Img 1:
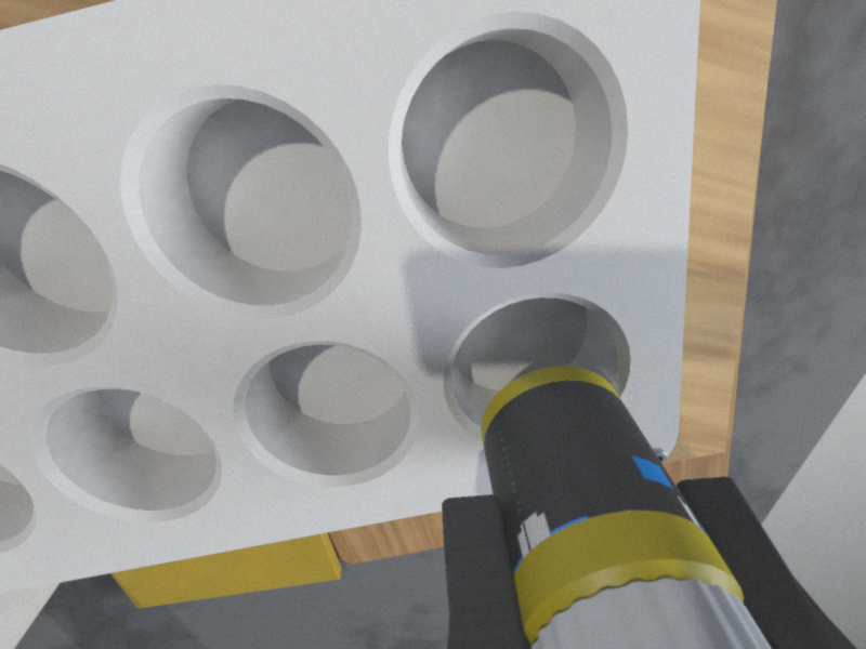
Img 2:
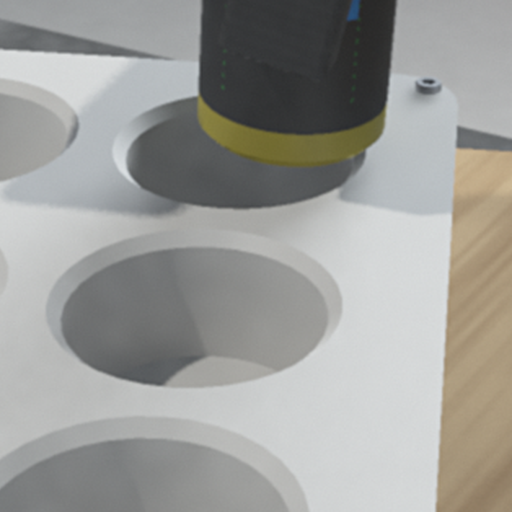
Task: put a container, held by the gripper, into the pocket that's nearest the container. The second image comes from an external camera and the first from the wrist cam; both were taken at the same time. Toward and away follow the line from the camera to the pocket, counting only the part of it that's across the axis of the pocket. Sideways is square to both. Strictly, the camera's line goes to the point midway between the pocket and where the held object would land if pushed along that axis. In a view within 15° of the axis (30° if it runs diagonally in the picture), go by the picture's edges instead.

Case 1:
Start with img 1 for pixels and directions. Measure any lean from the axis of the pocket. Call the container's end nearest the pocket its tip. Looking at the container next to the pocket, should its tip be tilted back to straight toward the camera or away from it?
Its tip should be tilted back away from the camera.
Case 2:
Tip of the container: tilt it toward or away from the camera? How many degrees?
Away, 2°
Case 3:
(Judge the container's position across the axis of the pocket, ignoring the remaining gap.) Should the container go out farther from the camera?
No
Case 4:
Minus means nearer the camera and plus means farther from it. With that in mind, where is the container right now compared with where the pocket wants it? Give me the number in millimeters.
+8 mm
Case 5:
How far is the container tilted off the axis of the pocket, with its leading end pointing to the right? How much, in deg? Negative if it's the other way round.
1
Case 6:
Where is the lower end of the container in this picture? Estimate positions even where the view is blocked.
[548, 417]
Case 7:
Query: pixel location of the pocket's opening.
[536, 378]
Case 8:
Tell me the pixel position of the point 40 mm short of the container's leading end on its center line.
[620, 598]
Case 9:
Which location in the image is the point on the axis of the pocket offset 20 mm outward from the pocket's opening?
[563, 439]
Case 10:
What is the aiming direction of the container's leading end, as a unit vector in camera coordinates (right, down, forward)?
[-0.05, -0.50, 0.87]
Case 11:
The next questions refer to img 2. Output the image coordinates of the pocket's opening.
[240, 147]
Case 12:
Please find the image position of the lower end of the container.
[291, 127]
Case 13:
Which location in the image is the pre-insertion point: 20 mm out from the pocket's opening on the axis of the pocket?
[240, 37]
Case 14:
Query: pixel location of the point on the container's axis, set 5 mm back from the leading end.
[292, 101]
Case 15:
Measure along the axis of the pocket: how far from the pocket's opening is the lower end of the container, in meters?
0.004 m
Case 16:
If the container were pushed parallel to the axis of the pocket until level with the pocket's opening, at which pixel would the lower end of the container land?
[290, 148]
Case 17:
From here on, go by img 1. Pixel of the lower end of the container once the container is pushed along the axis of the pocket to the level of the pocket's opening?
[543, 407]
